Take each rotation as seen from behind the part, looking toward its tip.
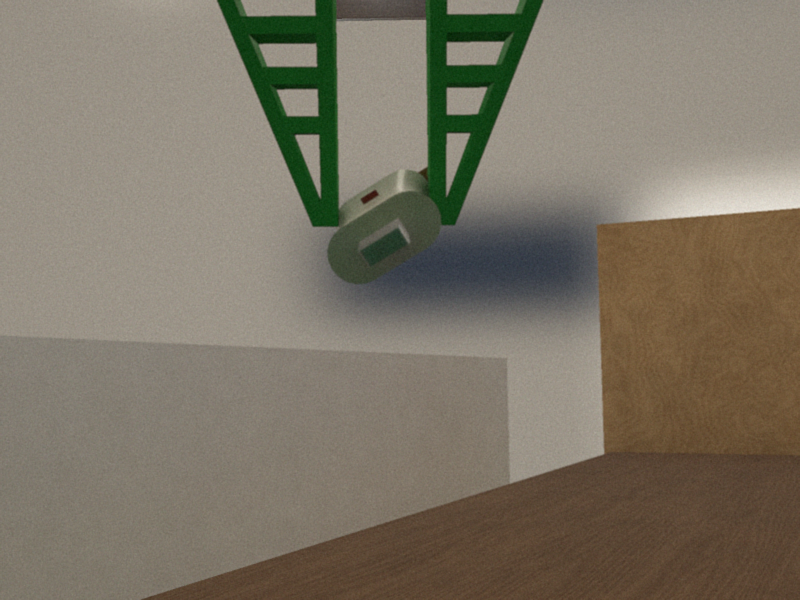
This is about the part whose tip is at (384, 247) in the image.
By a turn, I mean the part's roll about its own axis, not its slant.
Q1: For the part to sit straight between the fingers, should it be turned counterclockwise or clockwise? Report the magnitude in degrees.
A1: counterclockwise, 31.2 degrees
